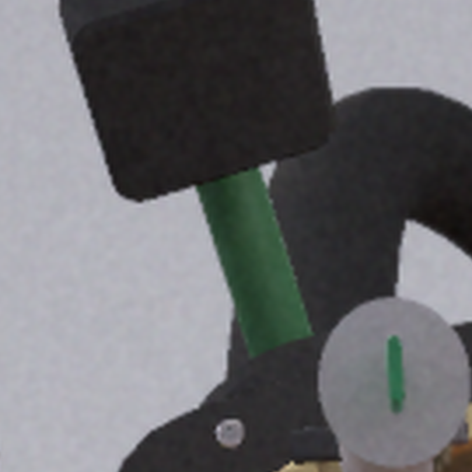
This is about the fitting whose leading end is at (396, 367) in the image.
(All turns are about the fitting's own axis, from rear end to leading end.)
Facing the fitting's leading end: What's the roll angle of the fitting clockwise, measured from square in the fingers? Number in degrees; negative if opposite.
15
